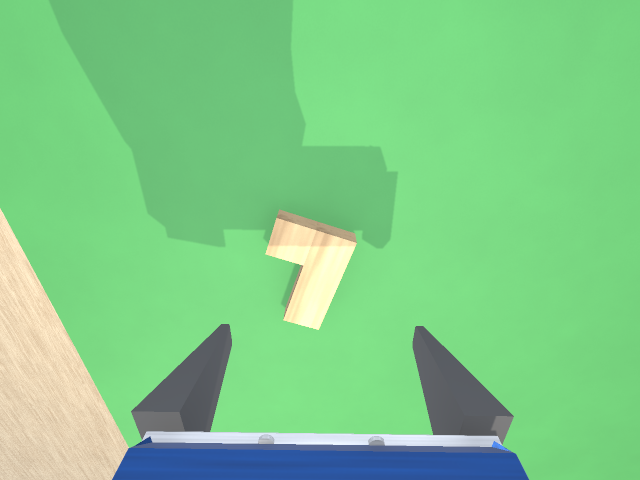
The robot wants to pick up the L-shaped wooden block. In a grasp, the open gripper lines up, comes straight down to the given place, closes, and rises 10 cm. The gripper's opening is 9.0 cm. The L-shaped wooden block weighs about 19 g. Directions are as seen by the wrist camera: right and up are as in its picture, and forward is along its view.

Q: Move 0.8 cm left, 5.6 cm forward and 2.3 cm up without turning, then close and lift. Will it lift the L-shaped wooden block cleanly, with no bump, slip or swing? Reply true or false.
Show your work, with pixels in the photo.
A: Open fingertips: (242, 274) and (377, 275)
Their height above the table: 0.3 cm
Way in: clear.
The fingers overlap it by 1.0 cm from their tips.
Width at the pads: 3.2 cm
Once gripped, the pads press on it head-on.
Weight: about 19 g
Center of mass: (311, 268), 0.8 cm horizontally from the middle of where it's gripped
The pads can hold that.
Answer: true

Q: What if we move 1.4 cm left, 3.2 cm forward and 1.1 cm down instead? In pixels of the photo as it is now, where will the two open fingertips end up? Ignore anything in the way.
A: (222, 335) and (374, 337)

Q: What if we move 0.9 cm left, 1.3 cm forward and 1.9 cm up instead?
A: (220, 291) and (389, 293)
